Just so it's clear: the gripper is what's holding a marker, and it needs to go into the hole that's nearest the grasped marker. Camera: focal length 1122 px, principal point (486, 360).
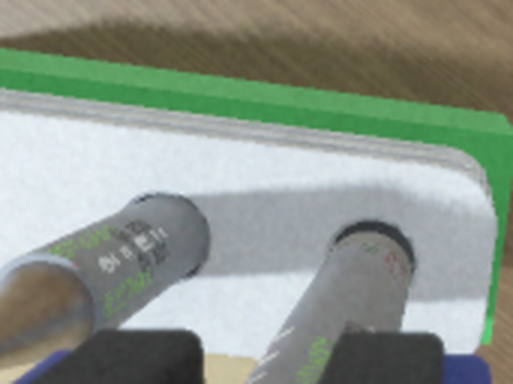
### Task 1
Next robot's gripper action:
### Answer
It's lined up and straight, so push it straight in.
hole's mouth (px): (371, 264)
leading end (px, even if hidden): (368, 273)
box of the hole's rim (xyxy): [327, 220, 415, 306]
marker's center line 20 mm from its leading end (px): (357, 300)
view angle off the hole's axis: 11.3 degrees
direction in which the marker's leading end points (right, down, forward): [-0.02, -0.26, 0.97]
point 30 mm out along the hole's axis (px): (353, 304)
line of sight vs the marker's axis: 11.6 degrees

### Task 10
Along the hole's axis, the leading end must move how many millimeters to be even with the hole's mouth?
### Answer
Hard to tell from nearly end-on: probably 3 to 22 mm. A side view would settle it.
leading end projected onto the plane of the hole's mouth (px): (372, 264)
